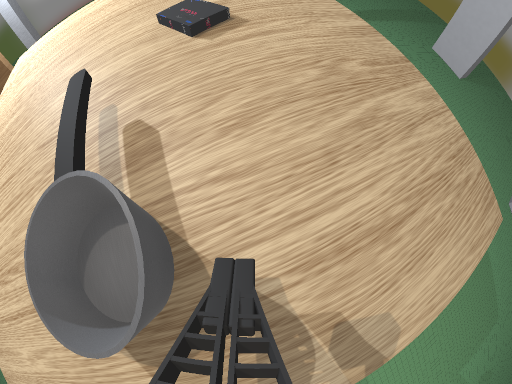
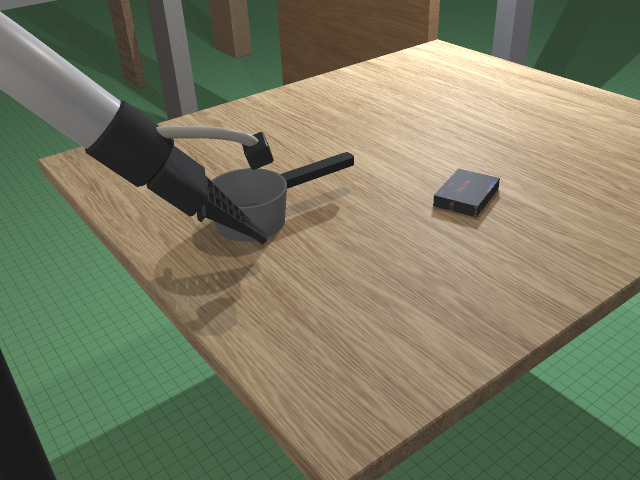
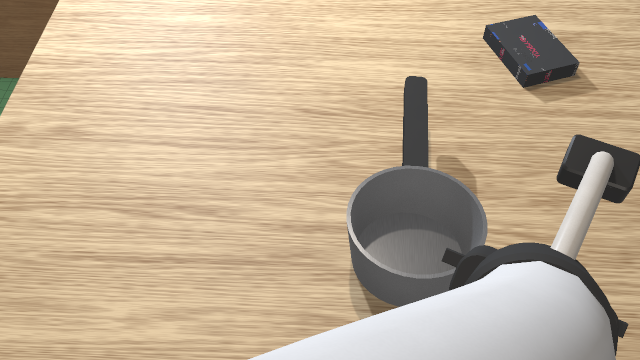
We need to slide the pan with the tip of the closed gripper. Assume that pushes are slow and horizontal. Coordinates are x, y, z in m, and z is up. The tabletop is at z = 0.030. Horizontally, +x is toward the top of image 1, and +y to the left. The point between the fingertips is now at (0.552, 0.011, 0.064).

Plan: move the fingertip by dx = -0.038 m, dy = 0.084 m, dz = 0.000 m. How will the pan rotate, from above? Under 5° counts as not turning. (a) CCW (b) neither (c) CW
c

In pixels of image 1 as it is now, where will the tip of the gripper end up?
(107, 309)

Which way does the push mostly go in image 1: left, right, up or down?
left

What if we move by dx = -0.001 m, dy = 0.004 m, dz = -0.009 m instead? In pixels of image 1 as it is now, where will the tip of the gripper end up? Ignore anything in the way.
(229, 265)

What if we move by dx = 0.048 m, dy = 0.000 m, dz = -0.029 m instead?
(240, 193)

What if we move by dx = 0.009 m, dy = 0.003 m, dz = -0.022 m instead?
(233, 248)
